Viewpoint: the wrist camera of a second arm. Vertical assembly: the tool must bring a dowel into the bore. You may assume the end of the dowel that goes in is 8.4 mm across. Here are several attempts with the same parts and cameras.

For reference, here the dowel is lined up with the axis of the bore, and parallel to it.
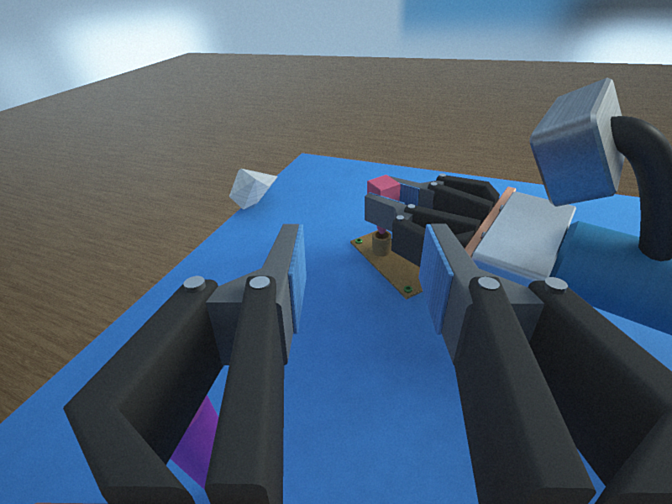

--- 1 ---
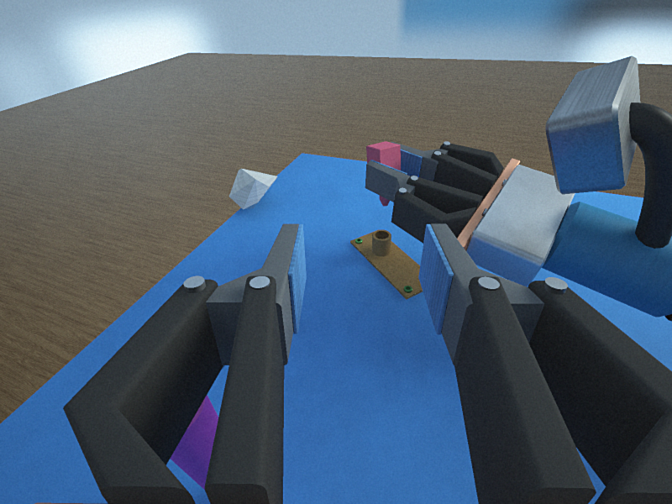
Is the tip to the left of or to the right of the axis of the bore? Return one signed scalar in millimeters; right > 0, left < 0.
1.9

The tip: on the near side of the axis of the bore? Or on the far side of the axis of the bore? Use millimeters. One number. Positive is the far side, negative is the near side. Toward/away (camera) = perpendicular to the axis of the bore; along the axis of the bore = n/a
3.5

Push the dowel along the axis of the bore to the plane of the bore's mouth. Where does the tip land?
[384, 232]

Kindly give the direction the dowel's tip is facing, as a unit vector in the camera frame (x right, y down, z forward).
[0.10, 0.87, 0.49]

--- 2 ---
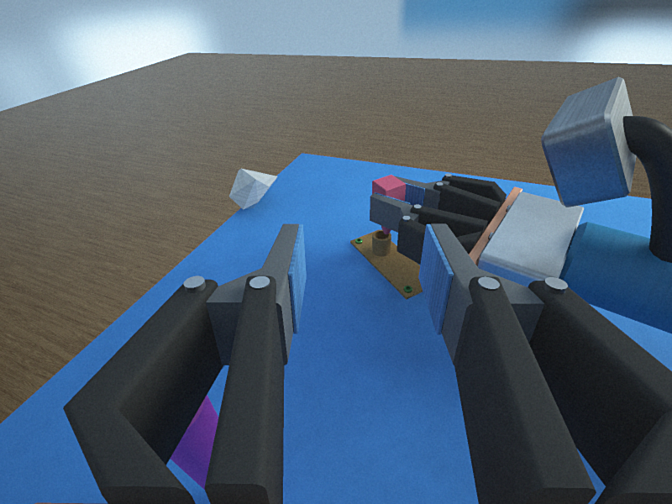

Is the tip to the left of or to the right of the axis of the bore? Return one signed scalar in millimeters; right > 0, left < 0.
3.8

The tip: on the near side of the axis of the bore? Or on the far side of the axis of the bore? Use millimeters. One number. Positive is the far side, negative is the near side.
-1.4

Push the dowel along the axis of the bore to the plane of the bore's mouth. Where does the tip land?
[386, 236]

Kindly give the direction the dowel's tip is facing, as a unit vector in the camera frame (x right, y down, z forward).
[0.06, 0.77, 0.64]

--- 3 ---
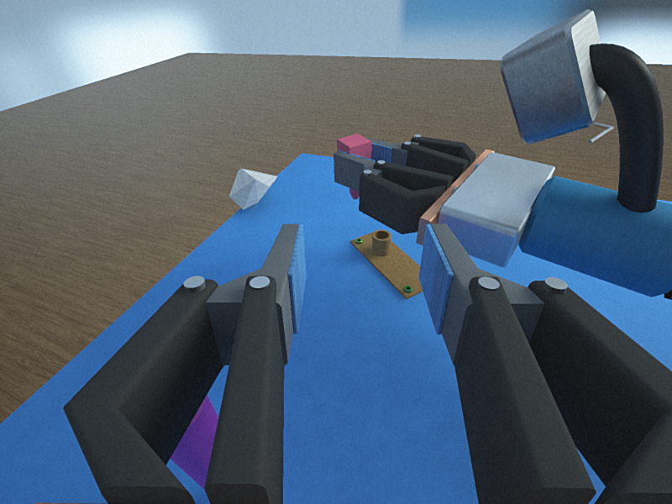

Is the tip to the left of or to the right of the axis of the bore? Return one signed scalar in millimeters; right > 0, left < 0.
-20.5

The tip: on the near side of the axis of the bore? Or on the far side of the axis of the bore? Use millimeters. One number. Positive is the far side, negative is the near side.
2.2

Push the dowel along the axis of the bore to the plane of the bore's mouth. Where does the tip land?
[356, 233]

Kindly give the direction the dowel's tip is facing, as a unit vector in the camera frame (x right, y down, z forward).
[0.06, 0.77, 0.64]
